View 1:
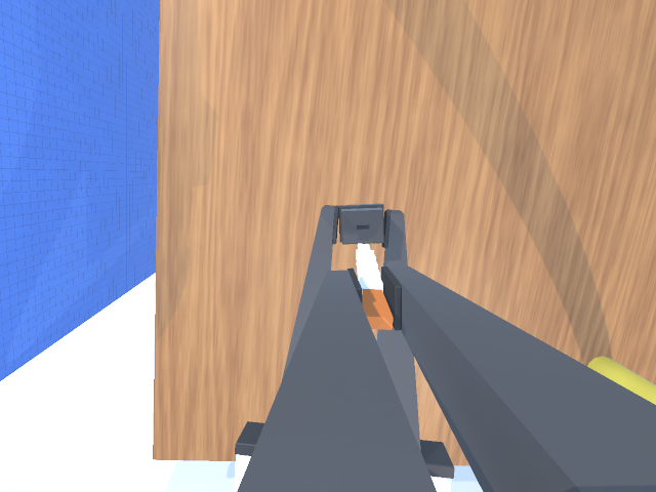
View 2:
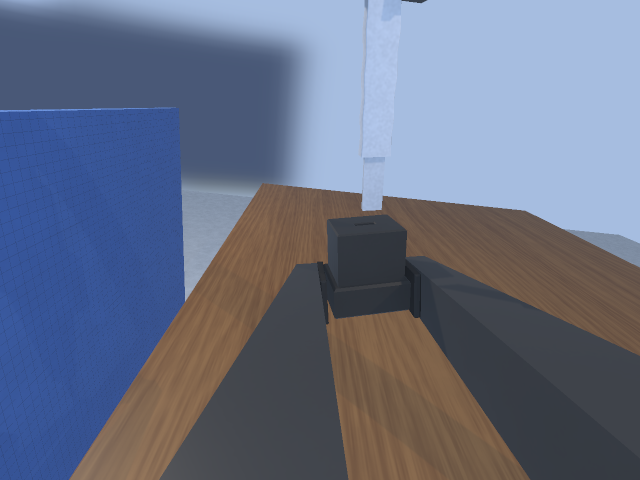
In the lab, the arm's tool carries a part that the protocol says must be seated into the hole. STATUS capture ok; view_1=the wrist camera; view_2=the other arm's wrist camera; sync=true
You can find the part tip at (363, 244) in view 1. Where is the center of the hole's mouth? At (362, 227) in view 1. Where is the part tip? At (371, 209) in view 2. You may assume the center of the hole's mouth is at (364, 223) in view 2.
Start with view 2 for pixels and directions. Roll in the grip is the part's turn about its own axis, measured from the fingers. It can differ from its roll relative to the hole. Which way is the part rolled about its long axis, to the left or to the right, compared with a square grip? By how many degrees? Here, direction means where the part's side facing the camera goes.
Left, 4°

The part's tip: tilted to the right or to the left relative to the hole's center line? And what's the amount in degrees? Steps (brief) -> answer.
Tip at (371, 209)
30 mm back along its center line: (378, 78)
If it were straight, that would be at (373, 78)
The difference has a component of 4.4 px to the right
At about 4.66 px/mm, that's 4.4 / 4.66 = 0.9 mm
Its back end leans asin(0.9 / 30) = 2° that way, so its tip points to the left
Final answer: Left, 2°

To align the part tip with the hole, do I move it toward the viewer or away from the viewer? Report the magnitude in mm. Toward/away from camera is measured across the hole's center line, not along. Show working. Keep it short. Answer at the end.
Tip at (371, 209), hole at (364, 223)
Gap along the axis ≈ 5.9 mm
Pushed straight in, it lands at (371, 231)
Its miss has a component of 7.9 px toward the viewer
Scale that way ≈ 1.2 px/mm
Offset = 7.9 / 1.2 = 6.6 mm
Final answer: Away, 6.6 mm

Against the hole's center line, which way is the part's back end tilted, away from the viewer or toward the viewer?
Toward

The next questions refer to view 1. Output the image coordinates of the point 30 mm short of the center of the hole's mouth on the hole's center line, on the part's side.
(366, 237)

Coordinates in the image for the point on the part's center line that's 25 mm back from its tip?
(366, 263)

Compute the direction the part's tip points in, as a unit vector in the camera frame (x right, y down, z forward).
[0.05, -0.28, 0.96]

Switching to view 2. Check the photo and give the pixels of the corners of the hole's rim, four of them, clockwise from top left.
(354, 223), (373, 221), (375, 223), (355, 225)

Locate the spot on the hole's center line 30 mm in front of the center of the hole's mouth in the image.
(366, 107)

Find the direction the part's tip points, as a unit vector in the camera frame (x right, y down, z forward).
[0.02, 0.89, 0.45]

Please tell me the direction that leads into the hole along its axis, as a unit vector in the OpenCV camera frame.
[0.03, 0.94, 0.35]

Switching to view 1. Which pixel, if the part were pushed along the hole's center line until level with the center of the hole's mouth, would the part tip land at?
(362, 242)
